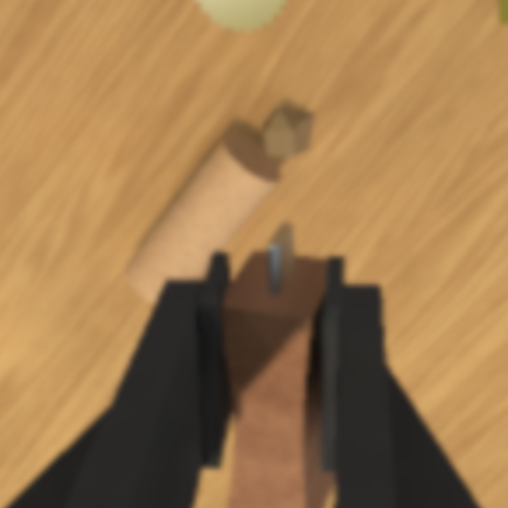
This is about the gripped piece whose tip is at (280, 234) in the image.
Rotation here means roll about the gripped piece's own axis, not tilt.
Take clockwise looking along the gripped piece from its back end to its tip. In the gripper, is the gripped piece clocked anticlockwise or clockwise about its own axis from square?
anticlockwise

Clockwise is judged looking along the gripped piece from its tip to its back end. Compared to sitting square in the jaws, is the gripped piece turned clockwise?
yes

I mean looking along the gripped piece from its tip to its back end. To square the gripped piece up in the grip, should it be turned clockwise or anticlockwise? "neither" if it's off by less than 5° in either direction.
anticlockwise

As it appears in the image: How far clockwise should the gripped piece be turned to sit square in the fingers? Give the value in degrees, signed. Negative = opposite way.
-12

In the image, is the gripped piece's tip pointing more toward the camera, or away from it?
toward
